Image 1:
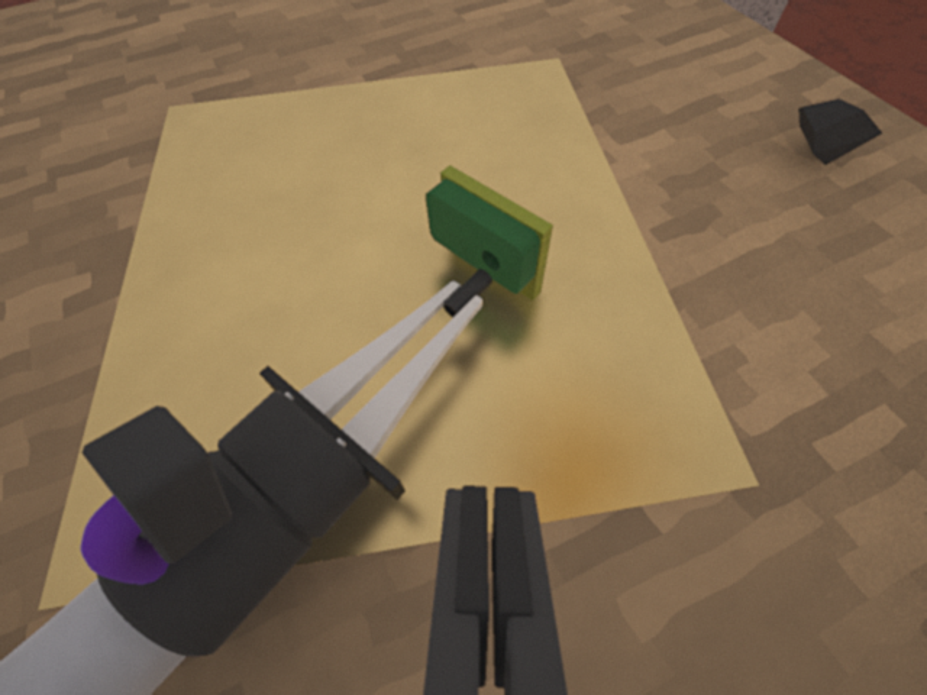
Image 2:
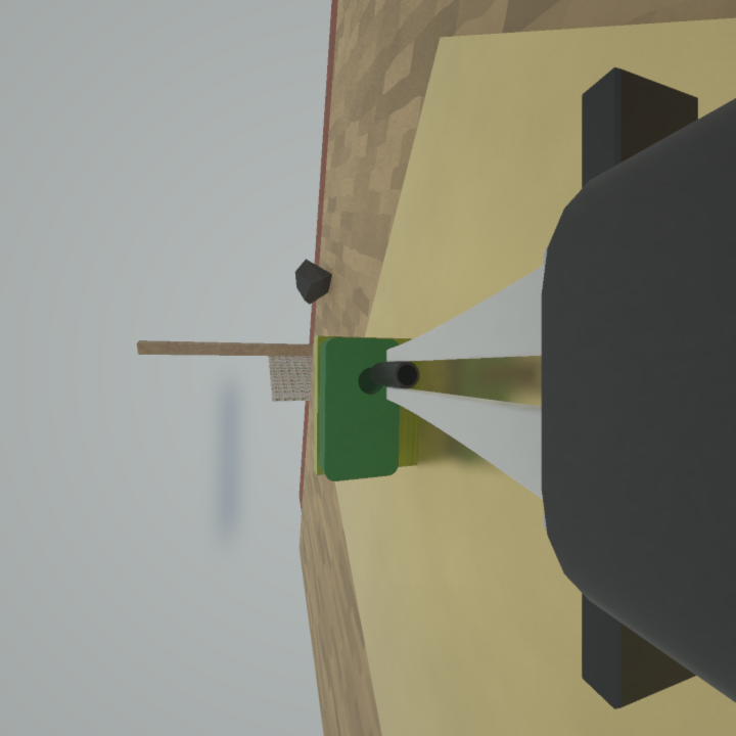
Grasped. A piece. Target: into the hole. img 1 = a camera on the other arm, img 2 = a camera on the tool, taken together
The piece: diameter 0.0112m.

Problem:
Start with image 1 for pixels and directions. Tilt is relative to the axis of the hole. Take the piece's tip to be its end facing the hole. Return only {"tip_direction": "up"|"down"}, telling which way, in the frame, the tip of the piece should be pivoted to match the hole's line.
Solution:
{"tip_direction": "down"}

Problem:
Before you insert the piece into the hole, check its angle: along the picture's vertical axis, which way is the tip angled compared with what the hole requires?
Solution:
Up
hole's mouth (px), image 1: (490, 260)
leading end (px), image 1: (484, 276)
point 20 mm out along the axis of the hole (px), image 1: (467, 281)
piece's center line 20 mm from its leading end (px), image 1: (462, 299)
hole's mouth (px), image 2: (371, 380)
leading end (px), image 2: (381, 373)
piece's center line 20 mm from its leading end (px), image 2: (397, 374)
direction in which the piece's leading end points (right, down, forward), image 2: [-0.31, 0.00, 0.95]
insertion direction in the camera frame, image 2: [-0.32, -0.04, 0.95]
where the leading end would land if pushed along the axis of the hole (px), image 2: (374, 372)
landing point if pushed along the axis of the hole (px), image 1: (496, 266)
